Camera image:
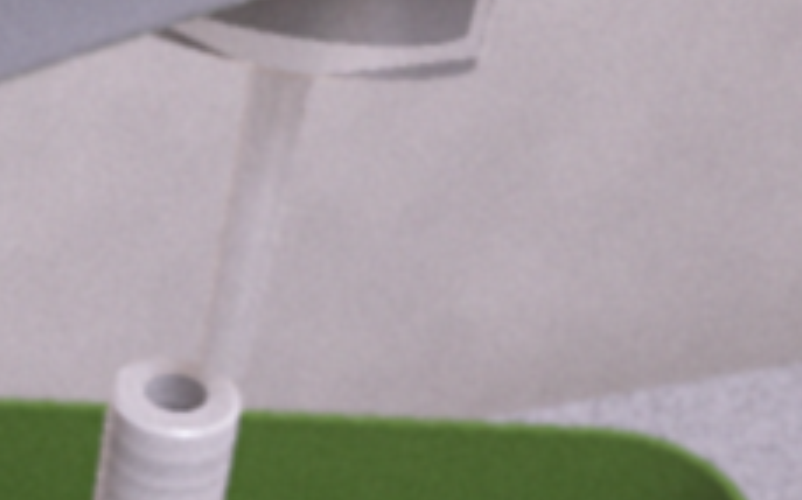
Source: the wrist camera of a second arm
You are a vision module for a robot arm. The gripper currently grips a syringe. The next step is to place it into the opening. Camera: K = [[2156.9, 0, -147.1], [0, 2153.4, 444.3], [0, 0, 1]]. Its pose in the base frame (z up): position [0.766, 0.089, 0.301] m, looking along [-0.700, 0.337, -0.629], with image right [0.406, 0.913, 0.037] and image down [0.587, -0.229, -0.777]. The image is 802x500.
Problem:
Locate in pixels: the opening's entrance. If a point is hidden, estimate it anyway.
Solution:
(175, 392)

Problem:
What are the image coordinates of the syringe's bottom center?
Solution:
(219, 371)

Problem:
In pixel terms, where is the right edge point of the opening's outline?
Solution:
(208, 398)

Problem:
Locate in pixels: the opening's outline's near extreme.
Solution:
(172, 412)

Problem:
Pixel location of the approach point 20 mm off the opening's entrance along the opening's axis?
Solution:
(218, 137)

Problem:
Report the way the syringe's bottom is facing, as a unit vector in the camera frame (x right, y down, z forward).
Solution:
[-0.11, 0.90, 0.42]

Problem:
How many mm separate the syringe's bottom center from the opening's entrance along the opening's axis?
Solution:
2.6 mm

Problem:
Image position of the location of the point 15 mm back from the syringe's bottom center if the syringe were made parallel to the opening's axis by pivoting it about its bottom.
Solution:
(254, 180)

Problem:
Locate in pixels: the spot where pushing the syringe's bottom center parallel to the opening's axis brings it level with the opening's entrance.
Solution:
(214, 402)

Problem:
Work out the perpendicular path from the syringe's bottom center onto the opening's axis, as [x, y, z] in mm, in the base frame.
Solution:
[-1.9, -1.9, 0.0]

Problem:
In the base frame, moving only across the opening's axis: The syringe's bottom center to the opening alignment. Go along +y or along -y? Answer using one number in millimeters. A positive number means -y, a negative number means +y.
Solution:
1.9

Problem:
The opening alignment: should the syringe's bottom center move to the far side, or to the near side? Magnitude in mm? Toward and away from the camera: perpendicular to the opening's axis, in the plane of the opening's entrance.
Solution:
0.4 mm to the far side

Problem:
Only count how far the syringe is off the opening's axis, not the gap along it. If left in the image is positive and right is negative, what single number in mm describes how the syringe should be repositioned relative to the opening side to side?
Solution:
+2.6 mm

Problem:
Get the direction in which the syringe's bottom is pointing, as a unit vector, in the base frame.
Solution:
[0.18, -0.17, -0.97]

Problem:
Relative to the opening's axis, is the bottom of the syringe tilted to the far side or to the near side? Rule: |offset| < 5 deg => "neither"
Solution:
near side

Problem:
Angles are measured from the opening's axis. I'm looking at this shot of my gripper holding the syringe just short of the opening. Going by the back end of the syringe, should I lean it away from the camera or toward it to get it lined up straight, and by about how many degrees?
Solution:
Toward the camera, 14°
